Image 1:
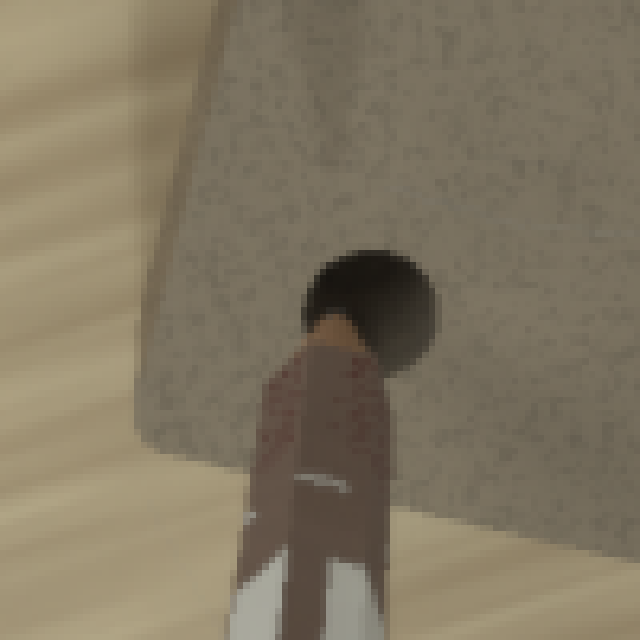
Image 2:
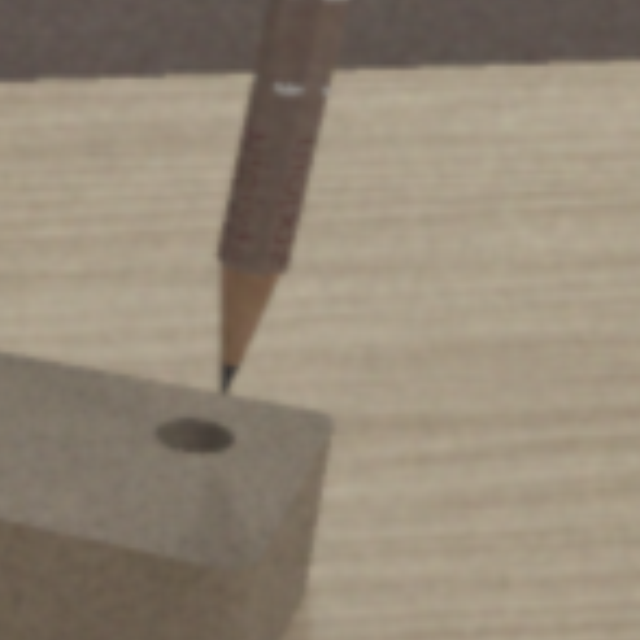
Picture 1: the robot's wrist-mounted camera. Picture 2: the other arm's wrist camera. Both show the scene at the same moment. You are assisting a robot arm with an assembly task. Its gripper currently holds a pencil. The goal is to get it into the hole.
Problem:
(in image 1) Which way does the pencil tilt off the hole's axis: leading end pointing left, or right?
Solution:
Right

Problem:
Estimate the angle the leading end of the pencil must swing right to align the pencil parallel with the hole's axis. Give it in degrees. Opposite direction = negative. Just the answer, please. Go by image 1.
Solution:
-5

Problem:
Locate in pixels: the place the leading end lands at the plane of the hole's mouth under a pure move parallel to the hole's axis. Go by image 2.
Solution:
[217, 447]

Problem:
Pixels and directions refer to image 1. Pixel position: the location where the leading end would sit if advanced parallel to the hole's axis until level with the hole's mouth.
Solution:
[332, 280]

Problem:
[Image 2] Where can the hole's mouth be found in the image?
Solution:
[194, 435]

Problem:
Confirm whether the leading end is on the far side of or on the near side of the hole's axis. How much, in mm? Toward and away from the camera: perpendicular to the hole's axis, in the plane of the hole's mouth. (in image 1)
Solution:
3.6 mm to the near side

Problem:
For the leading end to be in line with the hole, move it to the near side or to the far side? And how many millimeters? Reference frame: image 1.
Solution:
3.6 mm to the far side

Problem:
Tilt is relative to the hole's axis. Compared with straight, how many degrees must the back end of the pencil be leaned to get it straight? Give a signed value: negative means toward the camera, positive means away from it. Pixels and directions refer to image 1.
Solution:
-2°

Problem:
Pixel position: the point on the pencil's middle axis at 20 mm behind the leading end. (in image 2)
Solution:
[253, 256]

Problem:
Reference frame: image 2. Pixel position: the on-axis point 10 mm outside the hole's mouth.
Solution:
[202, 372]

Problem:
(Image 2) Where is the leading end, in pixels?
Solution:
[223, 392]

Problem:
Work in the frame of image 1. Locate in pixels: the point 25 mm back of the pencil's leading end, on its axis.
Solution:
[326, 432]

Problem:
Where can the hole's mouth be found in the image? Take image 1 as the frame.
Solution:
[370, 315]

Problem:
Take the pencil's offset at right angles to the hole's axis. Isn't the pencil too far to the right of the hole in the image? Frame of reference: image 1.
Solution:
No

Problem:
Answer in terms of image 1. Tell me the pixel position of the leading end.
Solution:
[337, 311]

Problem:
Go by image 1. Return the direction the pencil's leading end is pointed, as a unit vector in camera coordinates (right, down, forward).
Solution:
[0.08, -0.31, 0.95]
